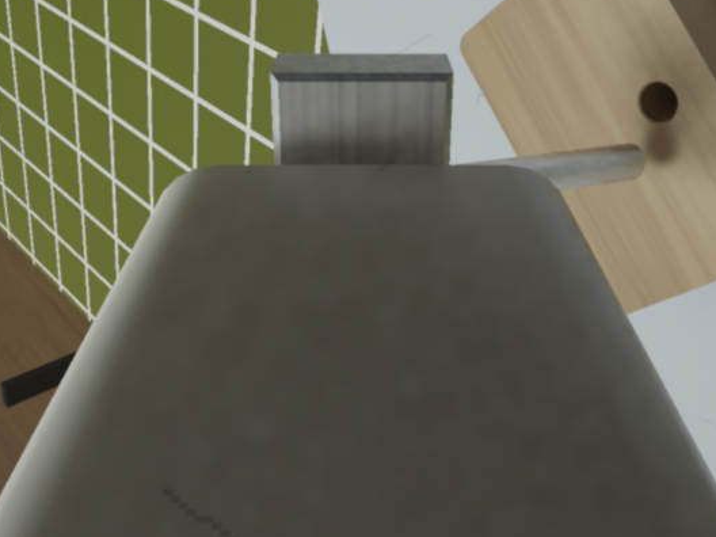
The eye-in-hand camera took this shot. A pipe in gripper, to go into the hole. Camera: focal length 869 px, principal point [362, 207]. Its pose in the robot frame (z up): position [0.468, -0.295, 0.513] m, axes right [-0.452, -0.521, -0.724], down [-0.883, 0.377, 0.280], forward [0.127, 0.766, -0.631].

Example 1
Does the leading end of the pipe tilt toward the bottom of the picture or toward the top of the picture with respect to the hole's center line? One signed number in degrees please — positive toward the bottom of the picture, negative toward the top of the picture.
12.1
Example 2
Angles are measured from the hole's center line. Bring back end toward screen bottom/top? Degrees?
Toward screen bottom, 12.1°
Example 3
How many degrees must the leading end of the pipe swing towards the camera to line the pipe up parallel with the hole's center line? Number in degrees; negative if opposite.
-9.5
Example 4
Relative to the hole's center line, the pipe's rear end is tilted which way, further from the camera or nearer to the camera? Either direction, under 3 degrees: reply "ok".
further
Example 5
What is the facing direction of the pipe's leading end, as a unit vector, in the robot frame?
[-0.22, -0.14, -0.96]
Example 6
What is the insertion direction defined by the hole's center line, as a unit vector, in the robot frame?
[0.00, 0.00, -1.00]
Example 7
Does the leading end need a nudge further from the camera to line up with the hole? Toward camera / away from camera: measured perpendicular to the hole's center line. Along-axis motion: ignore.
no
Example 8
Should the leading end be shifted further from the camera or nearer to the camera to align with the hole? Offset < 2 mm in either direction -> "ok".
nearer
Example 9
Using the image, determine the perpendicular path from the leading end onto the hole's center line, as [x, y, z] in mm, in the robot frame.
[10.9, -8.9, 0.0]
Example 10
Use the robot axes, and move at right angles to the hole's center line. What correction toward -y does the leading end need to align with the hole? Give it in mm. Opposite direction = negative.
8.9
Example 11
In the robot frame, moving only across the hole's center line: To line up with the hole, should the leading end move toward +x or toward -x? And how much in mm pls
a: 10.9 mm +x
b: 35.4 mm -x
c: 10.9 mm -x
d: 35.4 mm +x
a
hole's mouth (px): [657, 102]
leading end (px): [631, 161]
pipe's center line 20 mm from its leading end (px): [574, 169]
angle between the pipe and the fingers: 61.2 degrees
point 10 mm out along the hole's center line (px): [638, 110]
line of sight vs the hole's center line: 31.1 degrees
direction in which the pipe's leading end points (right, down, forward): [0.87, -0.12, 0.47]
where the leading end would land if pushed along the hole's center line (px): [651, 151]
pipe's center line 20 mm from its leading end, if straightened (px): [589, 180]
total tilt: 15.4 degrees
